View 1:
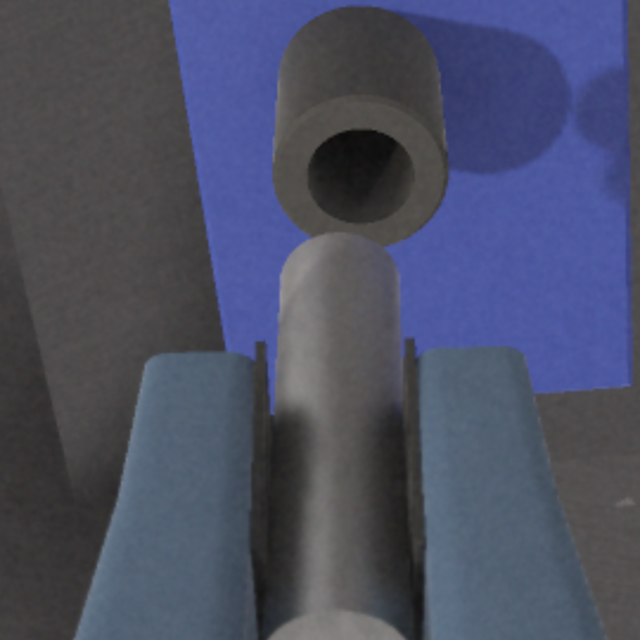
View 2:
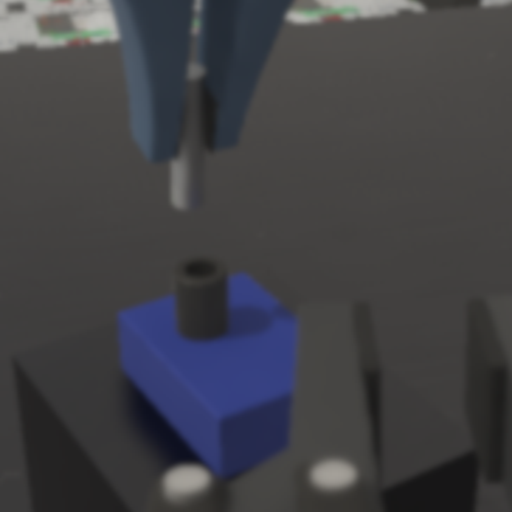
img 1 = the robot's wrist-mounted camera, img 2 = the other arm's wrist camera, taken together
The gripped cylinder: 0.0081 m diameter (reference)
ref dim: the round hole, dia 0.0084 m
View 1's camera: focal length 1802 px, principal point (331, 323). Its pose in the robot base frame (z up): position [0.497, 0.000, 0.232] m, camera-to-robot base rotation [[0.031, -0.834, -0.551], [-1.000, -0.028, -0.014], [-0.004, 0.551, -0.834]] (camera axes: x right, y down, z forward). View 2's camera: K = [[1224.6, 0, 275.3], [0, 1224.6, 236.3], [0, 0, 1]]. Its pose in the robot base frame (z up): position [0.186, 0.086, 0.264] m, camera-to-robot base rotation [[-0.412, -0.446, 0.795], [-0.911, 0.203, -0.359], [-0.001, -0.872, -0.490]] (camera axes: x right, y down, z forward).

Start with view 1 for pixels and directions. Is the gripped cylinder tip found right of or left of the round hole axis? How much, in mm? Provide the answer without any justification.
1.6 mm left

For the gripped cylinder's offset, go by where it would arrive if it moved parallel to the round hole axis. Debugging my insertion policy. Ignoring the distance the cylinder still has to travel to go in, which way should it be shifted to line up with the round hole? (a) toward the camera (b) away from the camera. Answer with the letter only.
b

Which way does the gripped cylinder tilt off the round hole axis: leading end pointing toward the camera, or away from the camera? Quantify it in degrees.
4° toward
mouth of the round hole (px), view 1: (360, 177)
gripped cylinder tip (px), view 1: (340, 281)
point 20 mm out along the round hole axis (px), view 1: (363, 319)
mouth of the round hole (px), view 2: (200, 269)
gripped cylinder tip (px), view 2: (188, 200)
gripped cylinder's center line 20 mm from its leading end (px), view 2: (187, 126)
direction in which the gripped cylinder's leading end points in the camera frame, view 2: [-0.03, 0.84, 0.55]
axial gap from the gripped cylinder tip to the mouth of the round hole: 18.4 mm
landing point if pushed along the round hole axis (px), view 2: (191, 266)
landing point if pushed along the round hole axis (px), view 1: (340, 153)
